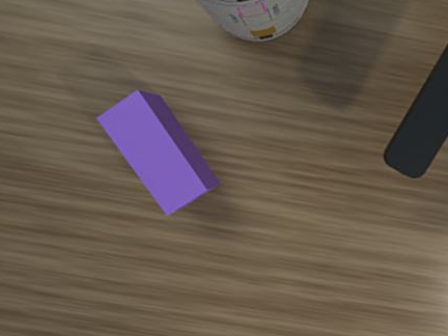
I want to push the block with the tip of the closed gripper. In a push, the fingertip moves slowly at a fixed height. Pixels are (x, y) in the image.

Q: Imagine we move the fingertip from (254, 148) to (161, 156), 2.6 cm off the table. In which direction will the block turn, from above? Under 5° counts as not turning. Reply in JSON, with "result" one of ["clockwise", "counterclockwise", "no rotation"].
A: {"result": "clockwise"}
